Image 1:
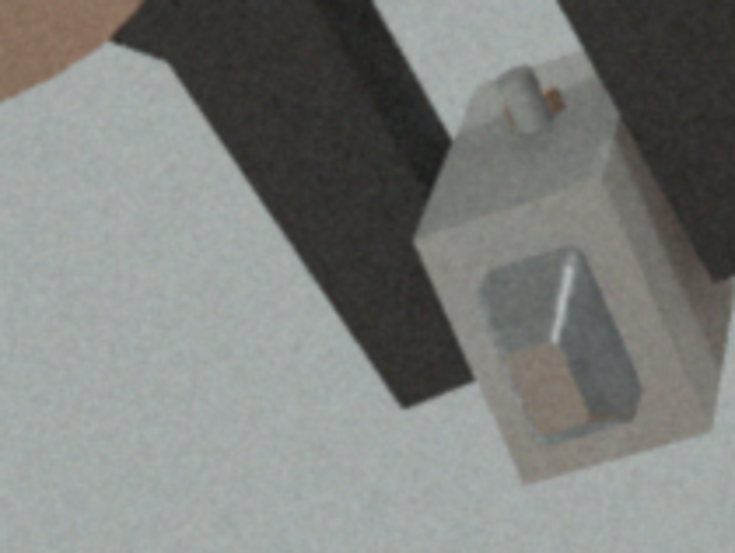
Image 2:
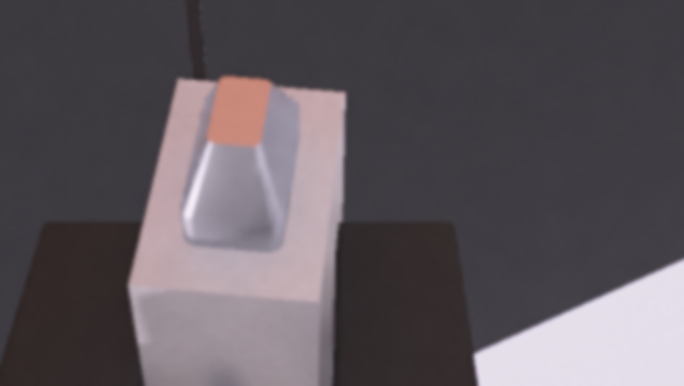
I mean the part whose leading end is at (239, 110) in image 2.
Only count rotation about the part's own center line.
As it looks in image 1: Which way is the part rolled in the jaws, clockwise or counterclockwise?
Clockwise

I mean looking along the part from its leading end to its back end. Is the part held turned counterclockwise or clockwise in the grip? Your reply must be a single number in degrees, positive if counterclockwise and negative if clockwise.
-4.9

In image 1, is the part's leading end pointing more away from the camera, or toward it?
Toward
